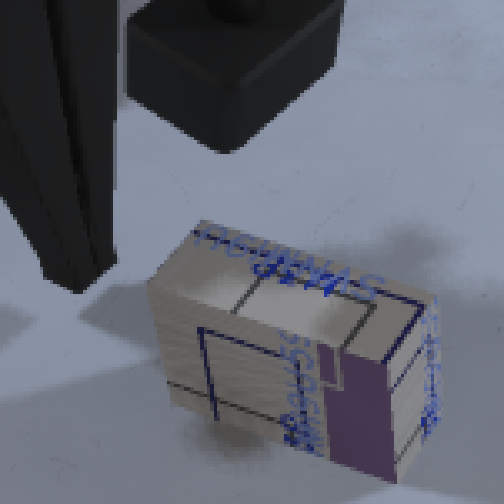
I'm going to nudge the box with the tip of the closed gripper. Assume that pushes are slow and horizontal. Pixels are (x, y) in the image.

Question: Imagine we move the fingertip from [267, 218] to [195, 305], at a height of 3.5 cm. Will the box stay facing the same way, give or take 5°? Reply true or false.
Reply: false

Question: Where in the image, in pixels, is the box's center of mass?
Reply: [299, 351]
